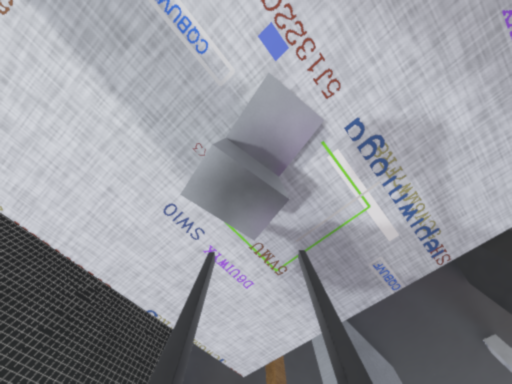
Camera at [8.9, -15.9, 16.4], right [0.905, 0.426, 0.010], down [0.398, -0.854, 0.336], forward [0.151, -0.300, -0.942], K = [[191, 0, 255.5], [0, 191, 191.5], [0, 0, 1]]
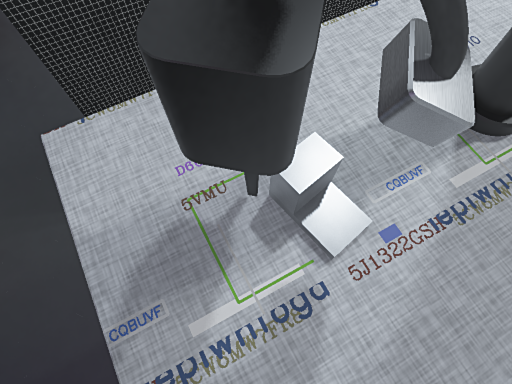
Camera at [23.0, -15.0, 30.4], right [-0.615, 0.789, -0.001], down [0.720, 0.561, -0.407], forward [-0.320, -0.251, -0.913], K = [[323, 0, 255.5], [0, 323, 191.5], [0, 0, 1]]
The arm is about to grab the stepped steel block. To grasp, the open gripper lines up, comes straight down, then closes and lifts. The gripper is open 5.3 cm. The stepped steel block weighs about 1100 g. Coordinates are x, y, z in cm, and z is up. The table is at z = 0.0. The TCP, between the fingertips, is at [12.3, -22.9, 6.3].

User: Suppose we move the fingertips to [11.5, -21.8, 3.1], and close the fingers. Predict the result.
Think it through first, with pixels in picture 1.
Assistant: Open fingertips: [218, 213] and [286, 211]
Their height above the table: 3.1 cm
Way in: clear.
The fingers overlap it by 3.1 cm from their tips.
They meet a corner or a slope.
That's too steep for friction to hold.
Answer: It slips out of the fingers as they lift.
